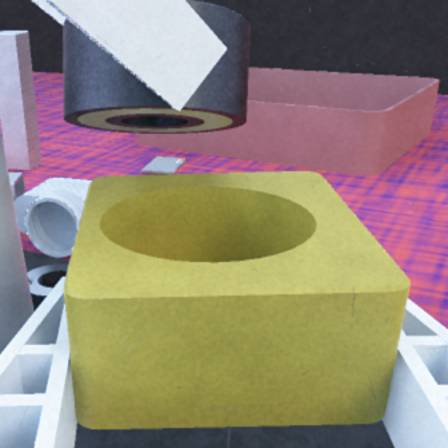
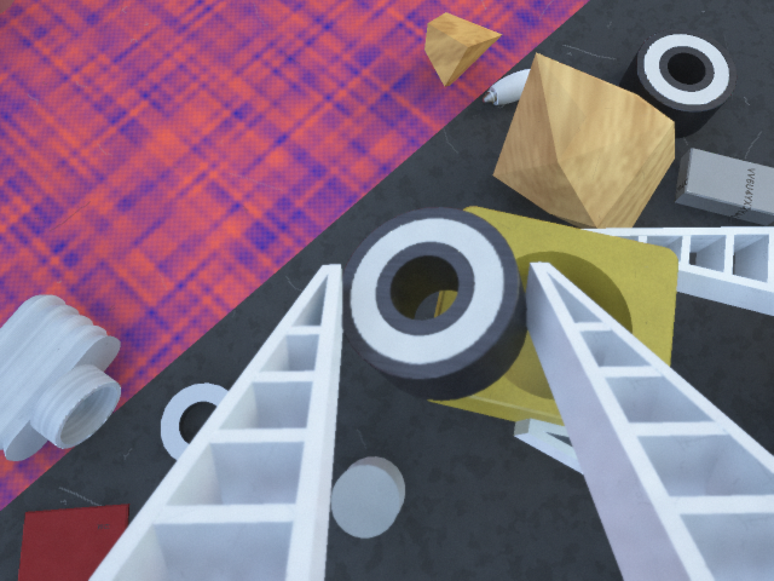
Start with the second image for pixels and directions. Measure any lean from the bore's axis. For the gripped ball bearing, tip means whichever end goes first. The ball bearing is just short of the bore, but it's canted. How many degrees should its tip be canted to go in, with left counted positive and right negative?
+19°
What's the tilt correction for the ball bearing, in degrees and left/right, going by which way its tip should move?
19° left
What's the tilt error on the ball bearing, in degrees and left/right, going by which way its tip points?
19° right
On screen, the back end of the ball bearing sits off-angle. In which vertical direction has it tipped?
Up
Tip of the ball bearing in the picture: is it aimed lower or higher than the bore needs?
lower
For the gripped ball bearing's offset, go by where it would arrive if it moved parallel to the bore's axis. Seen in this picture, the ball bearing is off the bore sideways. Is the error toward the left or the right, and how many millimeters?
Toward the left, 32 mm
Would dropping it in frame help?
No
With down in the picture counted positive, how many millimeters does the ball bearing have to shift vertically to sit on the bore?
-2 mm
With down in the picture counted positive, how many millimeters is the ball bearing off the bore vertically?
2 mm
